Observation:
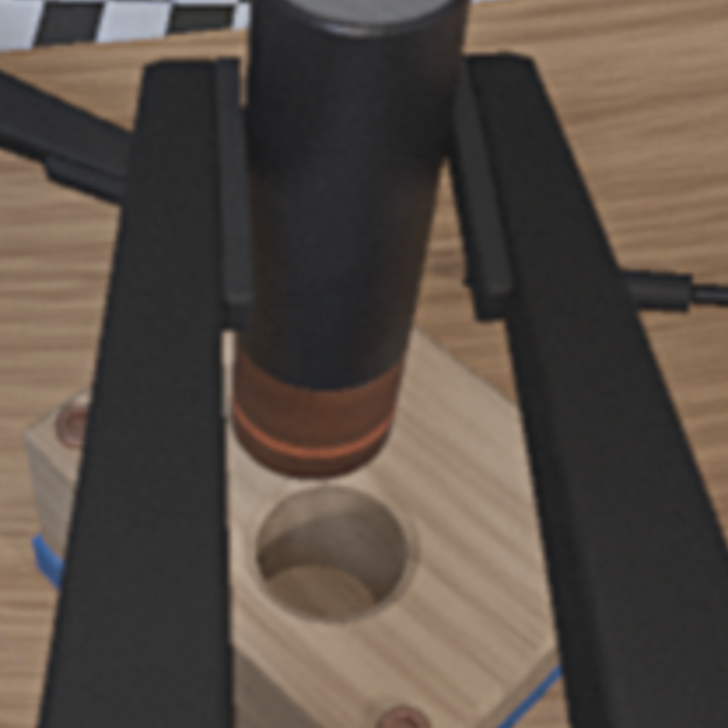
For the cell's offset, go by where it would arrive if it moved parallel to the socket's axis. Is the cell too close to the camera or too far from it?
Too far

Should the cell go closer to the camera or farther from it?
Closer

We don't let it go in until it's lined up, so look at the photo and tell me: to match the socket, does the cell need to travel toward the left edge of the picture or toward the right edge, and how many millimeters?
Toward the right edge, 6 mm

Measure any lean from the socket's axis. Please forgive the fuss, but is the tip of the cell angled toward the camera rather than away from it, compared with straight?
Yes

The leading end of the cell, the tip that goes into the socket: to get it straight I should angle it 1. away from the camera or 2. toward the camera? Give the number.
1

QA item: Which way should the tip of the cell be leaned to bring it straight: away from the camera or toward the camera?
The tip should be leaned 4° away from the camera.
